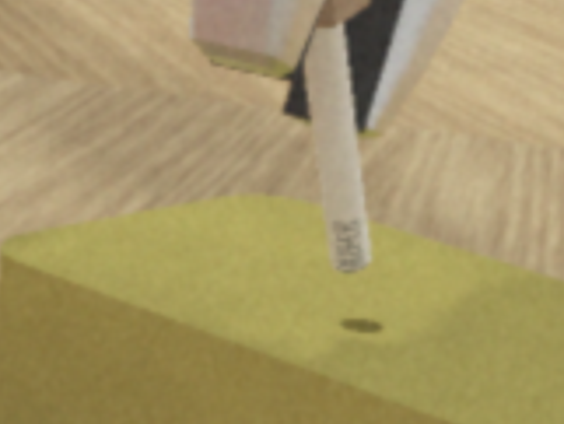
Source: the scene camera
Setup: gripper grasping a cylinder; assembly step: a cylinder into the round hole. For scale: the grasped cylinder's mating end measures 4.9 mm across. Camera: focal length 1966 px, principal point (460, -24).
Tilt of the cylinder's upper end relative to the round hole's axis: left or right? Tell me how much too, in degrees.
11° left

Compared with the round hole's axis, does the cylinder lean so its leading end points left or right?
right

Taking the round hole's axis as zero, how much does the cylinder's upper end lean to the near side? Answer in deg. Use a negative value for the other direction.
23
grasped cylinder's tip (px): (351, 265)
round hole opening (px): (360, 325)
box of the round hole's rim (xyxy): [338, 318, 383, 332]
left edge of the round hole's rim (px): (338, 323)
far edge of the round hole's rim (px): (361, 318)
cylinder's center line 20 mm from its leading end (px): (333, 127)
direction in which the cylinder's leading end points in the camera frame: [0.07, 0.87, 0.49]
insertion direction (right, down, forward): [-0.12, 0.99, 0.13]
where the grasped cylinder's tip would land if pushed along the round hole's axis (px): (343, 330)
